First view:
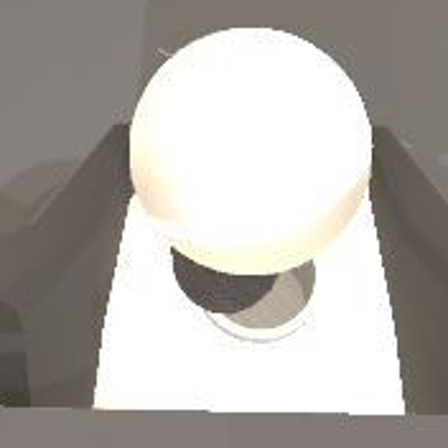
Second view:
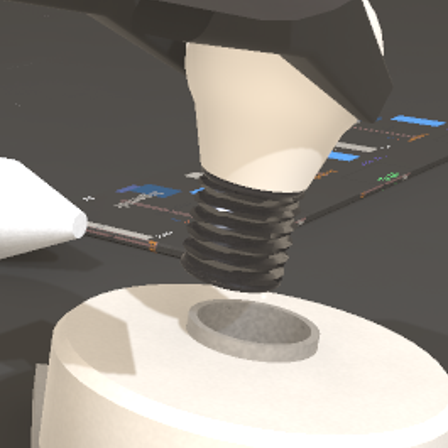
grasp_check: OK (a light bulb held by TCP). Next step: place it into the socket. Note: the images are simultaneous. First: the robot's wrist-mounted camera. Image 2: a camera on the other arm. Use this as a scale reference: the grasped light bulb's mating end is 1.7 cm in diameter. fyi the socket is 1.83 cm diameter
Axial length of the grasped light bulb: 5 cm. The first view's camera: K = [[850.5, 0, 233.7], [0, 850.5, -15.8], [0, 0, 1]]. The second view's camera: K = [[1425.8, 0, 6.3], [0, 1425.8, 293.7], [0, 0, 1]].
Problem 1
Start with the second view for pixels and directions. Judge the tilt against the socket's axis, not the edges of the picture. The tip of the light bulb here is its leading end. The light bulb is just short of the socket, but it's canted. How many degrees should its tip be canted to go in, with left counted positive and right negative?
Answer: -4°

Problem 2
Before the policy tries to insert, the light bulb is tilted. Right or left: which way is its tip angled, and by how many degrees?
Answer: Left, 4 degrees

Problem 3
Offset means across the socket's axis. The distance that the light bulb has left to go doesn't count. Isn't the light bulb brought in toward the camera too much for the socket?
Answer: No

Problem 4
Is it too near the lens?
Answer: No

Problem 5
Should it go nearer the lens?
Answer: Yes

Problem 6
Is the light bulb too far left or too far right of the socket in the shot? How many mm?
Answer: Left, 5.1 mm

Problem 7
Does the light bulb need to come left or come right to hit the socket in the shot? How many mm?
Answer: Right, 5.1 mm

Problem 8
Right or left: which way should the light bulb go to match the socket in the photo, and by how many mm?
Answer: Right, 5.1 mm
